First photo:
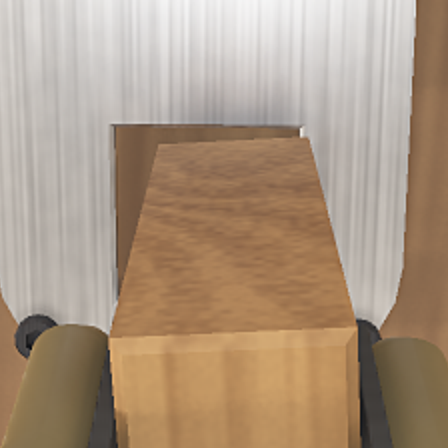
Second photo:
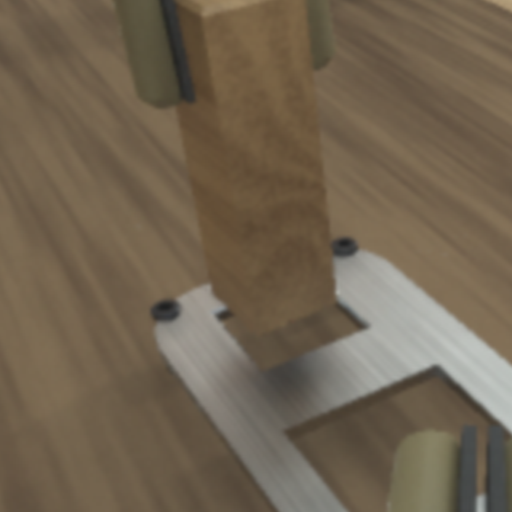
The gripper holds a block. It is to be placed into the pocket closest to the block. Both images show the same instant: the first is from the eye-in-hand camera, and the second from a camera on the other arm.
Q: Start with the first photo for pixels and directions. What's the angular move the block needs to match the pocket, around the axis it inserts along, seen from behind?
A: 4 degrees clockwise
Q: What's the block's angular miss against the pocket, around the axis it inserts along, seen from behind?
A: 4 degrees counterclockwise
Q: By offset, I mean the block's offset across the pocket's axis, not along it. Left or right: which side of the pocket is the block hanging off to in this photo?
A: right
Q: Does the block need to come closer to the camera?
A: No.
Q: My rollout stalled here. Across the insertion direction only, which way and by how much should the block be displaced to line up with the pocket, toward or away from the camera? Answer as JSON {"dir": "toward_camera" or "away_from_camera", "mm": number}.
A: {"dir": "away_from_camera", "mm": 3.6}
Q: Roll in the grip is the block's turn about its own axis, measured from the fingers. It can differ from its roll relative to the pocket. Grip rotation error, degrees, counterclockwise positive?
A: +5°
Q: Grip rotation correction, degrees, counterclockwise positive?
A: -5°
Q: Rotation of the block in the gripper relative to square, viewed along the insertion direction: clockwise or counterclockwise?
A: Counterclockwise
